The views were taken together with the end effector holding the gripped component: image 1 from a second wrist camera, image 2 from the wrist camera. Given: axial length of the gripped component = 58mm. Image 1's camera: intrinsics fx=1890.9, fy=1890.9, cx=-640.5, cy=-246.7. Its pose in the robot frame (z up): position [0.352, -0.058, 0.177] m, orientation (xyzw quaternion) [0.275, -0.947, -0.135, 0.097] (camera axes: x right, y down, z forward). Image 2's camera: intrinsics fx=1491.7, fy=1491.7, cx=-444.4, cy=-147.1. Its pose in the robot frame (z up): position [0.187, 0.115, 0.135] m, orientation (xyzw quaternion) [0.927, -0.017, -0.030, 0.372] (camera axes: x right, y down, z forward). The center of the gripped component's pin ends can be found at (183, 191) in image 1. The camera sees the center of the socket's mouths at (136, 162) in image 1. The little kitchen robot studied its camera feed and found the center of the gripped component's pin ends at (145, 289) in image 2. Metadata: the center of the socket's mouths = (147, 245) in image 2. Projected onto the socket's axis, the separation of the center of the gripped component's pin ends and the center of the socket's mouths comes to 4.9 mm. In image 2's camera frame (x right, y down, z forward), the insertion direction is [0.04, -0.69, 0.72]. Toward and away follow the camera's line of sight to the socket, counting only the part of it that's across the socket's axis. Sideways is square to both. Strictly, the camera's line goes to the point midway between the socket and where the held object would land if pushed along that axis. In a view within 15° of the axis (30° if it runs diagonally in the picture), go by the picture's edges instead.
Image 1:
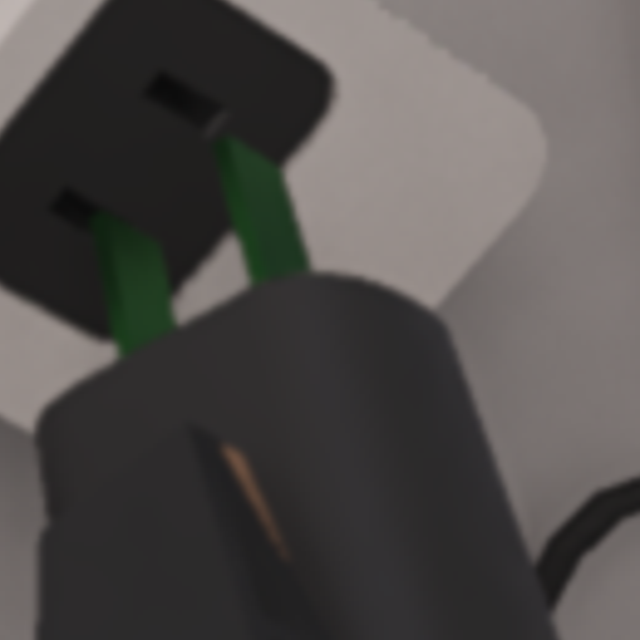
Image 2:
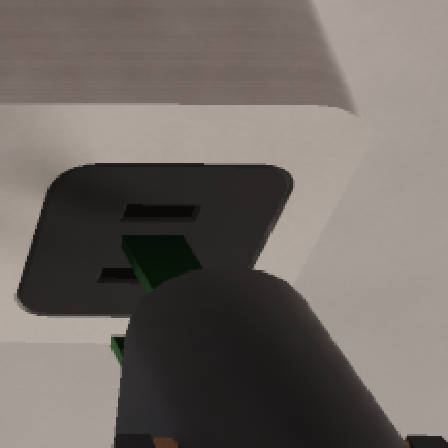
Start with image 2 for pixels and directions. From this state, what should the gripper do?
Swing the gripped component's tail end 9 degrees to the left and 23 degrees further from the camera, pivoting on its tip. Shift the gripped component 1.4 mm to the right. Then slide it straight in.
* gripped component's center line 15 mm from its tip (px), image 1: (222, 348)
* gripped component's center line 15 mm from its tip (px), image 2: (194, 380)
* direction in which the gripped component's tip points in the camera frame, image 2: [0.05, -0.32, 0.94]
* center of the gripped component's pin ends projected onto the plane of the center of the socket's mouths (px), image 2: (134, 249)
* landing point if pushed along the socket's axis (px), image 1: (153, 160)
